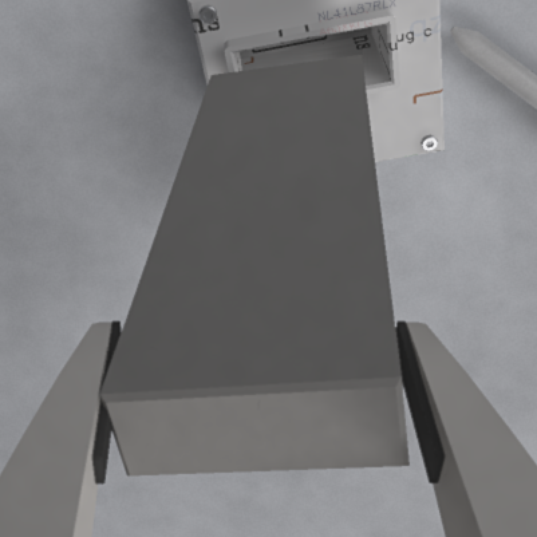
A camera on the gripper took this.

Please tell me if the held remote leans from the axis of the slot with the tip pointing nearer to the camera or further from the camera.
further
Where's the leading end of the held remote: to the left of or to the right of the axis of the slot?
left
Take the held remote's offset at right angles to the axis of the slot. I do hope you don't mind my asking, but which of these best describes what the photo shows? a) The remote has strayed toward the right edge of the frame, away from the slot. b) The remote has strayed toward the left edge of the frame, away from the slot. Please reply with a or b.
b
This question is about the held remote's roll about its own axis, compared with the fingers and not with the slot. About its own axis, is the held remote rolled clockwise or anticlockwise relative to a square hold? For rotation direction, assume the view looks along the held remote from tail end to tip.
anticlockwise
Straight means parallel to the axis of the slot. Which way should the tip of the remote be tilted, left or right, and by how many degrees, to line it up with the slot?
Left, 6 degrees
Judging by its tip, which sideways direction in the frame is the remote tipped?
Right
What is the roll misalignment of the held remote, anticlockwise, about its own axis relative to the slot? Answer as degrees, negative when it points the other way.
-1
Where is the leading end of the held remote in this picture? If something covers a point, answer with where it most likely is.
(289, 91)
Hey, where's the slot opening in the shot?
(313, 68)
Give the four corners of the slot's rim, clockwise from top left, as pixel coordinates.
(233, 54), (387, 24), (391, 82), (245, 109)
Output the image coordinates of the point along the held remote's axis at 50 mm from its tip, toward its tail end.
(281, 166)
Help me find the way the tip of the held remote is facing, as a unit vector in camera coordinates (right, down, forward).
[0.12, -0.49, 0.86]
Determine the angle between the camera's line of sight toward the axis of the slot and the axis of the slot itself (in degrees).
28°
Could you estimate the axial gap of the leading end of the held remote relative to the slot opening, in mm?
13.2 mm
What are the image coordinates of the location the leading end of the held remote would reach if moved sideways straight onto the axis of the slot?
(318, 88)
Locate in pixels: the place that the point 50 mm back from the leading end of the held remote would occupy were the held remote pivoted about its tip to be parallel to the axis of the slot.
(307, 188)
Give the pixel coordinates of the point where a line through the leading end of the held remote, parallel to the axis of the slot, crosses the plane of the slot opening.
(285, 71)
